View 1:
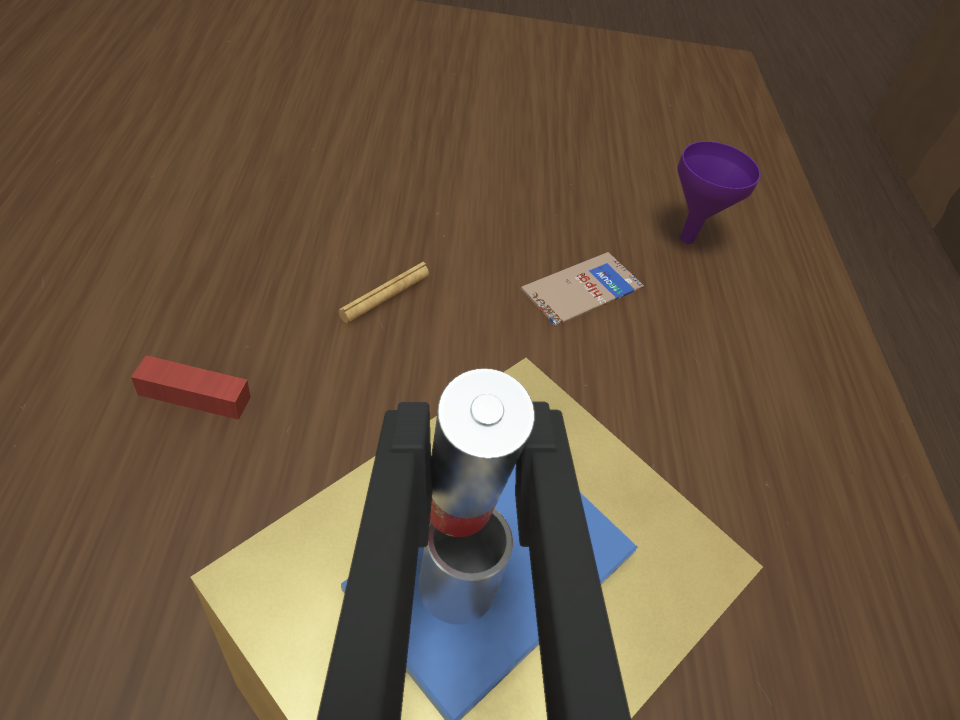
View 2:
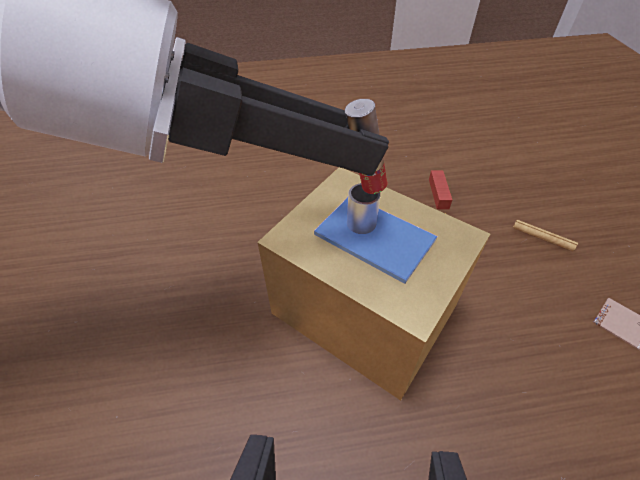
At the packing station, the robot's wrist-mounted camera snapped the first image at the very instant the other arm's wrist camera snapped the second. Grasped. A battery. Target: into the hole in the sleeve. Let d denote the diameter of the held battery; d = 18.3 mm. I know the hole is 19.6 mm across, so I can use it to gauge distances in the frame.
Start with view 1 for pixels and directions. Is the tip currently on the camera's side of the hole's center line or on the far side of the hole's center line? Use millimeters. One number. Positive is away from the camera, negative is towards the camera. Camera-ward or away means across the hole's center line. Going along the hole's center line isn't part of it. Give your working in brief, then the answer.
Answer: View 1: tip at (458, 503), hole at (470, 538)
View 2: tip at (374, 185), hole at (364, 193)
Let g be the gap along the axis, d the offset away from view 1's camera, and s the offset to the right in view 1
s ≈ -5.1 mm
In view 1 it looks 7.9 mm out along the axis: 0.45 g + 0.89 d + 0.03 s = 7.9
In view 2 it looks 6.4 mm out along the axis: 0.74 g + 0.09 d - 0.67 s = 6.4
Solving: g = 3.1 mm, d = 7.5 mm
Final answer: 7.5
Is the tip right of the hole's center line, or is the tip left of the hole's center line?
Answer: left
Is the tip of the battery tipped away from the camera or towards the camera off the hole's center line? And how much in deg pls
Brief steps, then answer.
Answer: Tip at (458, 503)
50 mm back along its center line: (478, 439)
If it were straight, that would be at (484, 390)
The difference has a component of 44.9 px towards the camera
At about 3.82 px/mm, that's 44.9 / 3.82 = 11.8 mm
Its back end leans asin(11.8 / 50) = 14° that way, so its tip points away from the camera
Final answer: 14° away
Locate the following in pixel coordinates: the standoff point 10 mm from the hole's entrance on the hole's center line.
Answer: (474, 520)
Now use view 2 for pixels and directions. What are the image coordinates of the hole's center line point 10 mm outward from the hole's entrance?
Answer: (365, 182)
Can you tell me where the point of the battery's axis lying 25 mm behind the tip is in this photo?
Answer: (369, 158)
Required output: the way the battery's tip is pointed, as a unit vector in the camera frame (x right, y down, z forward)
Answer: [0.24, 0.61, 0.75]
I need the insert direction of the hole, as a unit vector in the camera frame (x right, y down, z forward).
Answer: [0.01, 0.65, 0.76]
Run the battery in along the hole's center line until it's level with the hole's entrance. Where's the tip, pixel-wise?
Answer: (374, 188)
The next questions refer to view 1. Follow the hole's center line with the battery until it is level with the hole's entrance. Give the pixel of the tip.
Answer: (457, 508)
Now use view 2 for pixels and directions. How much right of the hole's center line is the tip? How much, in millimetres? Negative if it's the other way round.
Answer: 6.6
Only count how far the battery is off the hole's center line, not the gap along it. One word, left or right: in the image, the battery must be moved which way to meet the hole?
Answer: left
